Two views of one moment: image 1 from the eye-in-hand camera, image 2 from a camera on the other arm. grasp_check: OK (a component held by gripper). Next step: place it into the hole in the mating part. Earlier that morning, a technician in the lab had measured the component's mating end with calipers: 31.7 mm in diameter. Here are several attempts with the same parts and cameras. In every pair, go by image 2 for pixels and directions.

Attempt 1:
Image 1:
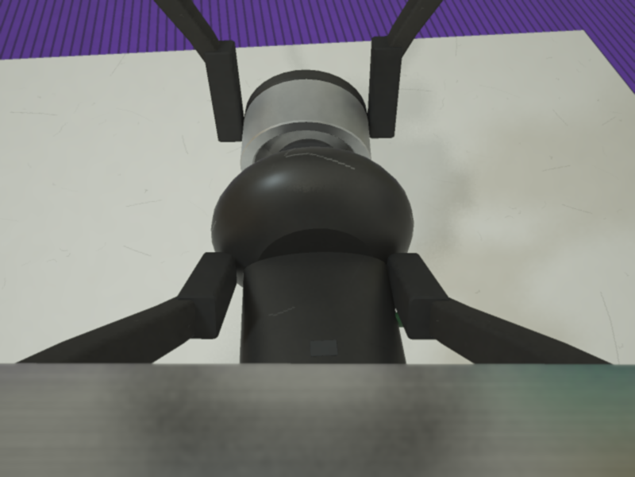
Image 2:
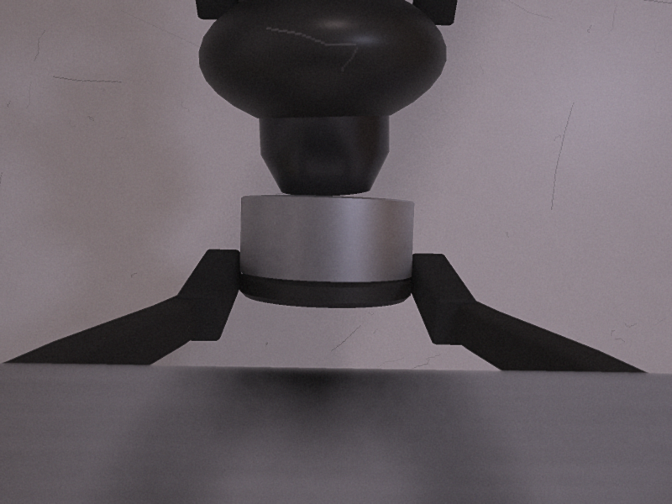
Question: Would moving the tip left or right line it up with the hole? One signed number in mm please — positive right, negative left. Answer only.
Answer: 0.6

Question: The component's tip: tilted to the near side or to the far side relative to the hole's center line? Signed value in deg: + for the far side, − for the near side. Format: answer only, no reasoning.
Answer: 10

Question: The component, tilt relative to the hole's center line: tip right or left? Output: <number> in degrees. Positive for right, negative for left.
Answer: 3

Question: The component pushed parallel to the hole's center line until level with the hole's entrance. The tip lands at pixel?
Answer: [325, 199]

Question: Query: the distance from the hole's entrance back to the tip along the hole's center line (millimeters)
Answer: 2.3

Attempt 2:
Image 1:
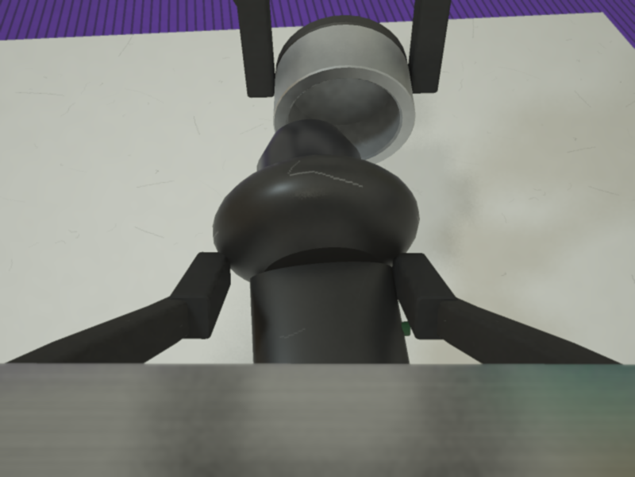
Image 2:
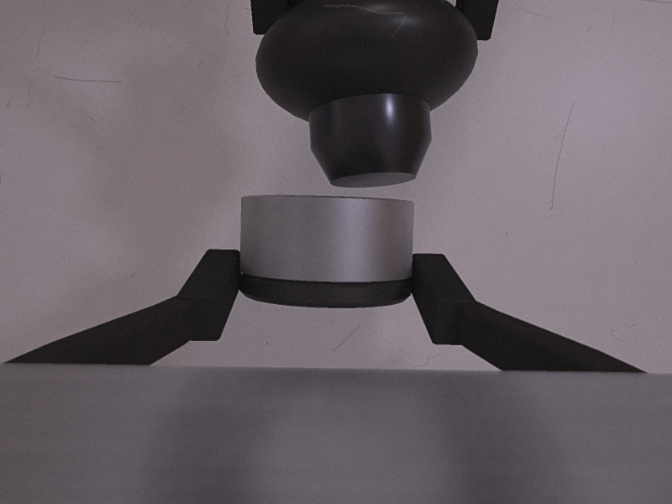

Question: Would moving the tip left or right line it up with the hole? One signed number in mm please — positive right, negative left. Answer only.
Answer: -11.6

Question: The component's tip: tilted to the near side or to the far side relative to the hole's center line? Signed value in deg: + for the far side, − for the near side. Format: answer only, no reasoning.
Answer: -5

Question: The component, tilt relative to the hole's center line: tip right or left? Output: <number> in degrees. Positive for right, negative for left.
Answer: 5

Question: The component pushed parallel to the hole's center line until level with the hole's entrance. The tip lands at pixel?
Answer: [372, 201]

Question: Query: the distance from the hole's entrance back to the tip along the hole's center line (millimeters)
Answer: 5.4

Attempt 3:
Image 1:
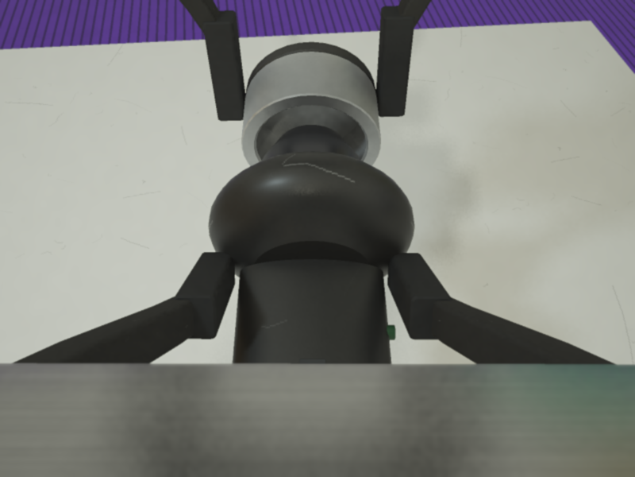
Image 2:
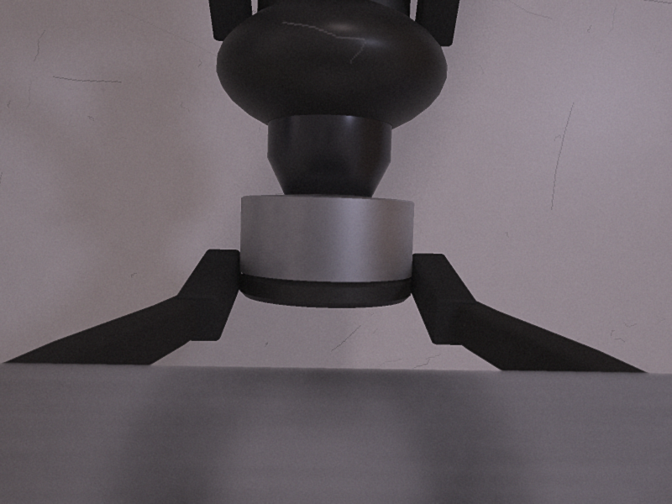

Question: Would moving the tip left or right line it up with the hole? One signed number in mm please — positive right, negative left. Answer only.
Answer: 0.0

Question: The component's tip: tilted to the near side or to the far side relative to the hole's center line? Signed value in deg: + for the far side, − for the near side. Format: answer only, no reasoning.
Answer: 0

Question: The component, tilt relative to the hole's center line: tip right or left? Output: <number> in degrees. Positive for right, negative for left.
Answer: 0

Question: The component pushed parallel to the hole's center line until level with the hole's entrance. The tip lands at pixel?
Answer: [327, 199]

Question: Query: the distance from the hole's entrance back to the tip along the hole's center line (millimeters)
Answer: 0.8

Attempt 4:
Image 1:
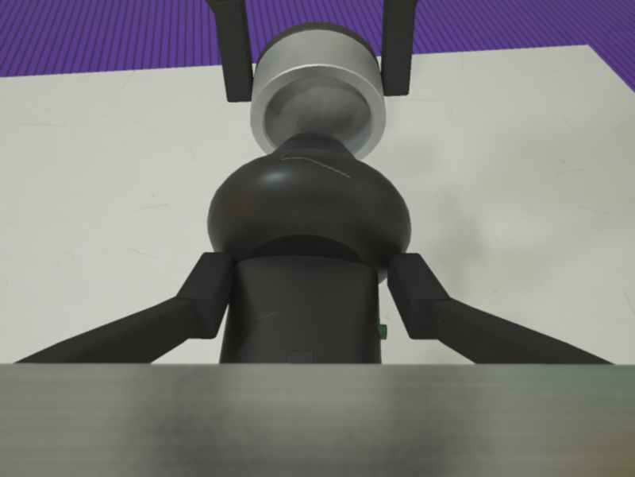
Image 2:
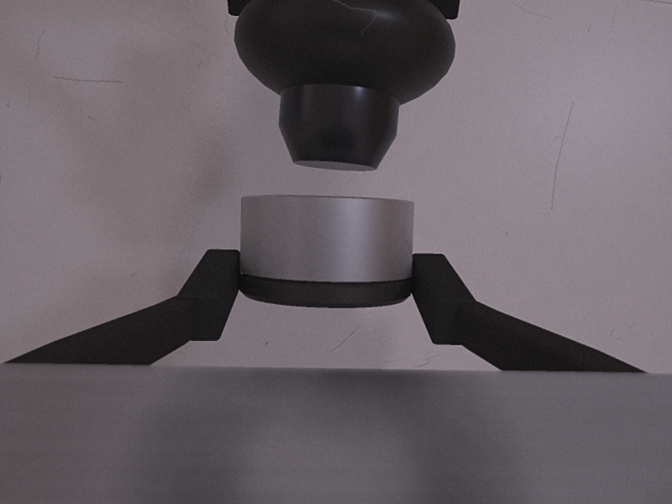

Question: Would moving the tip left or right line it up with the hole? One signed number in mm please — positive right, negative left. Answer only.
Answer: -1.5

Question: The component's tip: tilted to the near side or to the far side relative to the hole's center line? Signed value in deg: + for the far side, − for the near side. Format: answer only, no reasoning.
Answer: 0

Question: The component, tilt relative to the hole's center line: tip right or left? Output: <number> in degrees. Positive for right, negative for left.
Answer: -3

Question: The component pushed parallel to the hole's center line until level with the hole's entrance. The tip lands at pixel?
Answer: [333, 200]

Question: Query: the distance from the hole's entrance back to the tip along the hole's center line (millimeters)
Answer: 9.2

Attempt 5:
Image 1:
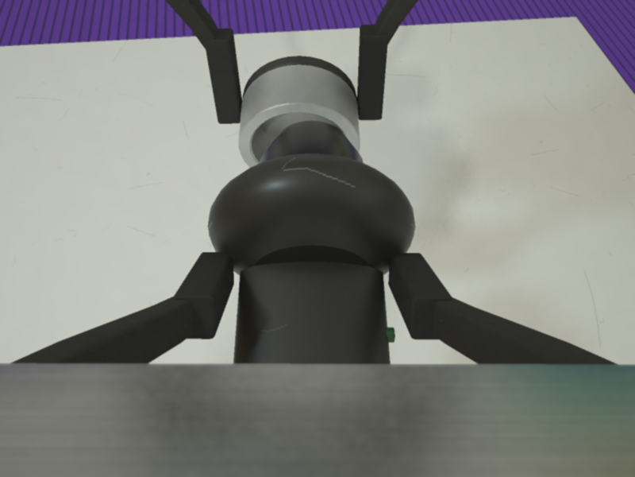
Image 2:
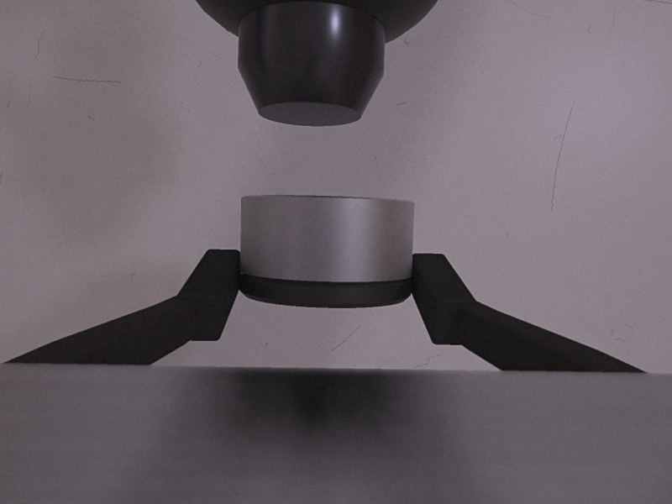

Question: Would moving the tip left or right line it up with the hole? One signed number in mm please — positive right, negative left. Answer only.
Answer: 4.8

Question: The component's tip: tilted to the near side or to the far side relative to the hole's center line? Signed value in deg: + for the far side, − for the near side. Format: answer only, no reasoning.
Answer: -2

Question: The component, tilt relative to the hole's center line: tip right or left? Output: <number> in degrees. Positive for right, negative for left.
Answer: 0

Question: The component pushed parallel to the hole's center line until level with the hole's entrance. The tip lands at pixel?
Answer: [307, 195]

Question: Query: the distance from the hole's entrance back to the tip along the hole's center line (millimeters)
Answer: 17.4
